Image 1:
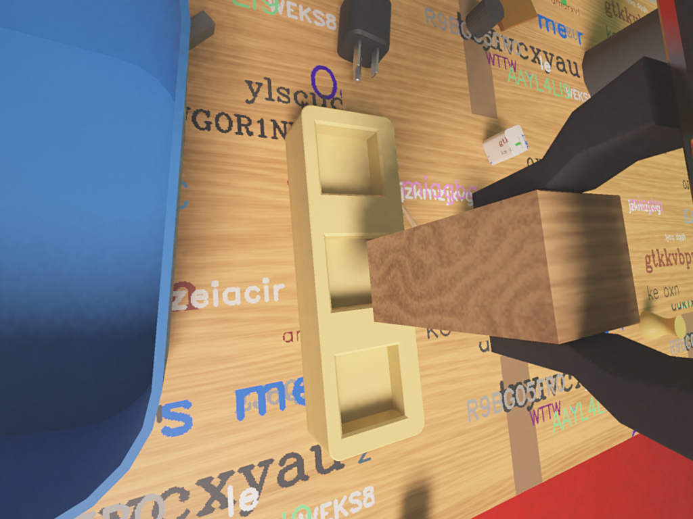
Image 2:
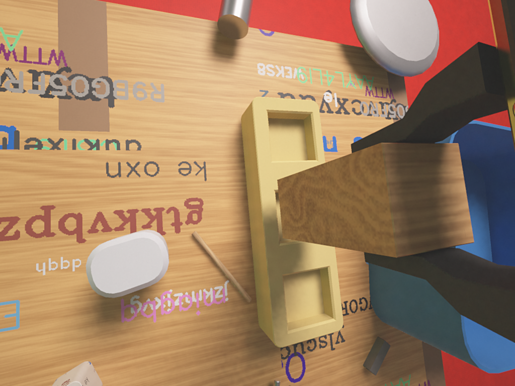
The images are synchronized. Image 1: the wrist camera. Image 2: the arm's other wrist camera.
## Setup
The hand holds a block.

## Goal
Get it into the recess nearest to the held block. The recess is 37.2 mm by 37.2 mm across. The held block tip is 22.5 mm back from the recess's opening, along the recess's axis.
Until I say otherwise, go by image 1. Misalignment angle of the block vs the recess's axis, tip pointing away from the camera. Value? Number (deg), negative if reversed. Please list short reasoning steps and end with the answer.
Tip at [402, 278]
50 mm back along its center line: [488, 270]
If it were straight, that would be at [488, 270]
The difference has a component of 0.0 px away from the camera
At about 2.07 px/mm, that's 0.0 / 2.07 = 0.0 mm
Its tail end leans asin(0.0 / 50) = 0° that way
=> 0
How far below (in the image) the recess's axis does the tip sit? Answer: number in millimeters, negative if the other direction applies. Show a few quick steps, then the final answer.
Tip at [402, 278], recess at [362, 270]
Gap along the axis ≈ 22.5 mm
Pushed straight in, it lands at [377, 280]
Its miss has a component of 11.9 px down in the image
Scale that way ≈ 1.9 px/mm
Offset = 11.9 / 1.9 = 6.3 mm
=> 6.3
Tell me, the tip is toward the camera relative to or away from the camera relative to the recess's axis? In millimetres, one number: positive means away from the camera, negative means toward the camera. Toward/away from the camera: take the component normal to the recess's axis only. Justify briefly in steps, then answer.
Image 1: tip at [402, 278], recess at [362, 270]
Image 2: tip at [305, 206], recess at [301, 215]
Let g be the gap along the axis, d the offset away from image 1's camera, and s the offset downward in image 1
s ≈ 6.3 mm
In image 1 it looks 18.4 mm out along the axis: 0.49 g + 0.87 d - 0.03 s = 18.4
In image 2 it looks 2.8 mm out along the axis: 0.49 g - 0.87 d - 0.08 s = 2.8
Solving: g = 22.3 mm, d = 8.8 mm
=> 8.8
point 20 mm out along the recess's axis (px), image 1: [382, 267]
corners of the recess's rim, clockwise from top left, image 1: [326, 235], [388, 234], [395, 302], [332, 310]
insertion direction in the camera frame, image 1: [-0.43, 0.12, 0.89]
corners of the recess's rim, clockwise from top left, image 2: [275, 191], [320, 188], [325, 237], [280, 243]
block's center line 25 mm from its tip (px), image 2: [328, 204]
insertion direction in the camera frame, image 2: [-0.32, 0.11, 0.94]
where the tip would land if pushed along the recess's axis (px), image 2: [289, 207]
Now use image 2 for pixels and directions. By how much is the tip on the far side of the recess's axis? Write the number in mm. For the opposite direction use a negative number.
-9.1
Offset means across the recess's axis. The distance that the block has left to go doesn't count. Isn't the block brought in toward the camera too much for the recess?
Yes
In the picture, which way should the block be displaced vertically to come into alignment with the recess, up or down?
Down
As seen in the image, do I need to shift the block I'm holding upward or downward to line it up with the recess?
downward
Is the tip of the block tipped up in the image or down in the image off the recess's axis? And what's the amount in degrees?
0 deg
